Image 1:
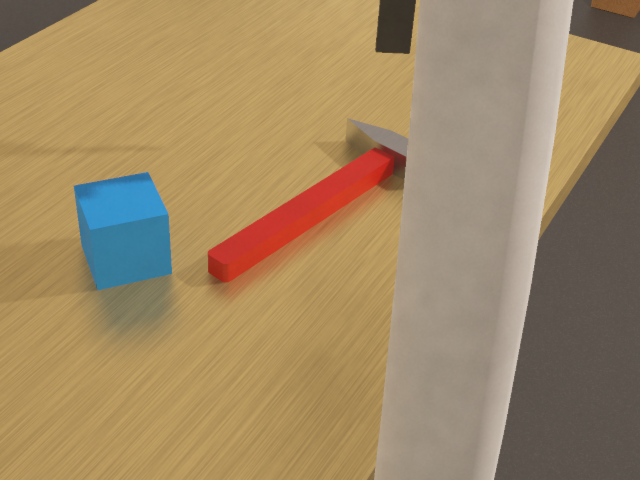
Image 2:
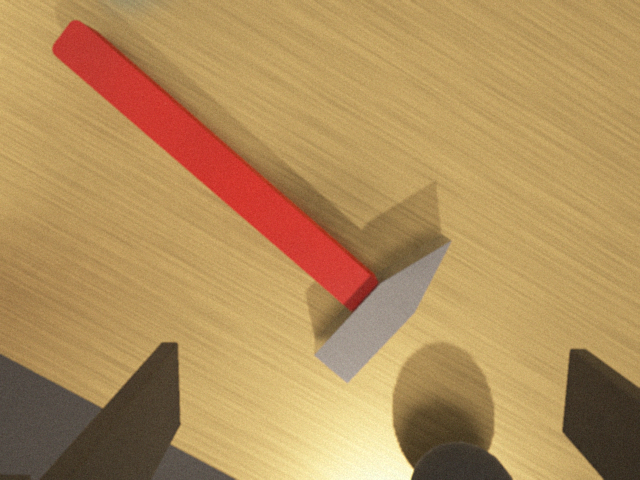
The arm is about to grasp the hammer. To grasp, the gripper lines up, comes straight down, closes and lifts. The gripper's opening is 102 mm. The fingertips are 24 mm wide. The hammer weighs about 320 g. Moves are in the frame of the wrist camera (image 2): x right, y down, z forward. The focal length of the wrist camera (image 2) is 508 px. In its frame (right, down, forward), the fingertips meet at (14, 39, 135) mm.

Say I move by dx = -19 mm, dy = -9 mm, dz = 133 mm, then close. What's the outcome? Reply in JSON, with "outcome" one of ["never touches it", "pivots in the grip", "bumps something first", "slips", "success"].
{"outcome": "bumps something first"}
